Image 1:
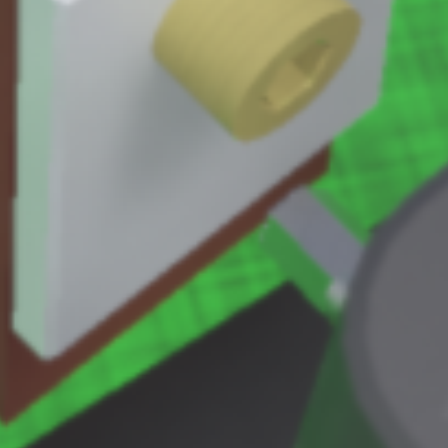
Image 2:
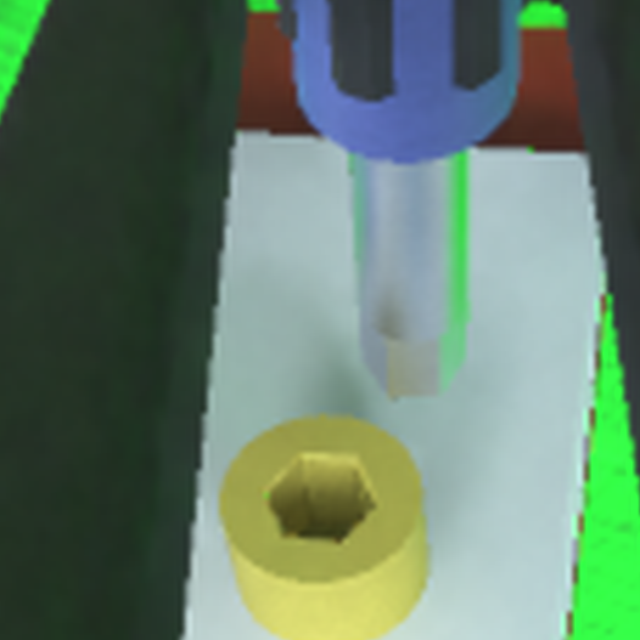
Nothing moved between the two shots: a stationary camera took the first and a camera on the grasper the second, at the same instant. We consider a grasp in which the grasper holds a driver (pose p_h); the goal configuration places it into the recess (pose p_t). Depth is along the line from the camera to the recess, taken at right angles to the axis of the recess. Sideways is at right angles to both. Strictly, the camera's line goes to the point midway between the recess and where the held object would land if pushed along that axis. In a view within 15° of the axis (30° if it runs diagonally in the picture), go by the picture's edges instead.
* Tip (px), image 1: [288, 213]
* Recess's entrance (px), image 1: [297, 75]
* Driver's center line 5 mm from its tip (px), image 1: [322, 248]
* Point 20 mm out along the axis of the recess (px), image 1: [442, 217]
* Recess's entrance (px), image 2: [320, 496]
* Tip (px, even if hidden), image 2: [414, 361]
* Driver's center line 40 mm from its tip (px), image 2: [406, 46]
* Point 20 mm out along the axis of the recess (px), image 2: [296, 351]
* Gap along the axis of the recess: 0.007 m
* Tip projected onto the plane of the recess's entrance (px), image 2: [418, 409]
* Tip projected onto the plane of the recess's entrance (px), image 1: [240, 165]

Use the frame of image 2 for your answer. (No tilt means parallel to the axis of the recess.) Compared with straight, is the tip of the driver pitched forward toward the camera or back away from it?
The tip is pitched back away from the camera.

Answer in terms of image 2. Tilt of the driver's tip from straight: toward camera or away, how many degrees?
Away, 5.9°

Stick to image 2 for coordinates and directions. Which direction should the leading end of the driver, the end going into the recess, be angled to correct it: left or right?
right

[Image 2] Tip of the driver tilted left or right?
Left

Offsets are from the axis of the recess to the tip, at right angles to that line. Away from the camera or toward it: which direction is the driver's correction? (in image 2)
Toward the camera.

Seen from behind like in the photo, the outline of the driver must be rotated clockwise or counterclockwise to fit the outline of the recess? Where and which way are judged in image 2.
clockwise

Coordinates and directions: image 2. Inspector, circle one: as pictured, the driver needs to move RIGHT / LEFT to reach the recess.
Left

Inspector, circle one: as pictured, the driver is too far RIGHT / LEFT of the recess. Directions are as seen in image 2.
Right

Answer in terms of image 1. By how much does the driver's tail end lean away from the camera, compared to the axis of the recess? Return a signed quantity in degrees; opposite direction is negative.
-6.0

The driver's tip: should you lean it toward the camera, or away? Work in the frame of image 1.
toward
